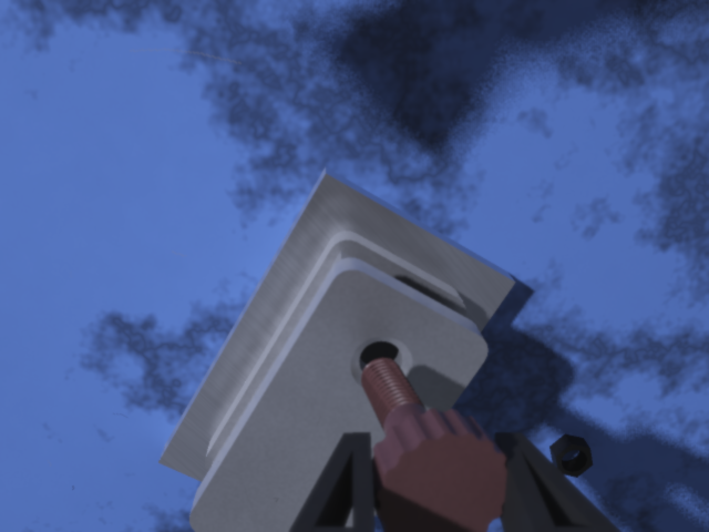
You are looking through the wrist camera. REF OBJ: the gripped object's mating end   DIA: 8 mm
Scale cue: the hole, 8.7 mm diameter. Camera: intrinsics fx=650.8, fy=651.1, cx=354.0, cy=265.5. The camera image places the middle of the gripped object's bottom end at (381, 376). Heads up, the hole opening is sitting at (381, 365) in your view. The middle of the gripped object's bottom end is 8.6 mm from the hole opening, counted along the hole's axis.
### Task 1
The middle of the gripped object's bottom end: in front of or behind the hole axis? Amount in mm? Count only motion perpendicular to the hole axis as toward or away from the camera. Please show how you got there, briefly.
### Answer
Tip at (381, 376), hole at (381, 365)
Gap along the axis ≈ 8.6 mm
Pushed straight in, it lands at (377, 355)
Its miss has a component of 10.3 px toward the viewer
Scale that way ≈ 4.55 px/mm
Offset = 10.3 / 4.55 = 2.3 mm
So: in front, 2.3 mm

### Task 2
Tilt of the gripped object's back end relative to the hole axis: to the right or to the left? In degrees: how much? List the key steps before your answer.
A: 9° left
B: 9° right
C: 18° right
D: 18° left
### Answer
Tip at (381, 376)
30 mm back along its center line: (433, 473)
If it were straight, that would be at (400, 478)
The difference has a component of 33.7 px to the right
At about 7.07 px/mm, that's 33.7 / 7.07 = 4.8 mm
Its back end leans asin(4.8 / 30) = 9° that way, so its tip points to the left
So: B
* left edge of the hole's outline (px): (360, 369)
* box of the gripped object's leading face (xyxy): [360, 357, 400, 394]
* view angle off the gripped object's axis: 31°
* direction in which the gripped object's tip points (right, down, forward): [-0.21, -0.30, 0.93]
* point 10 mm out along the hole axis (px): (386, 390)
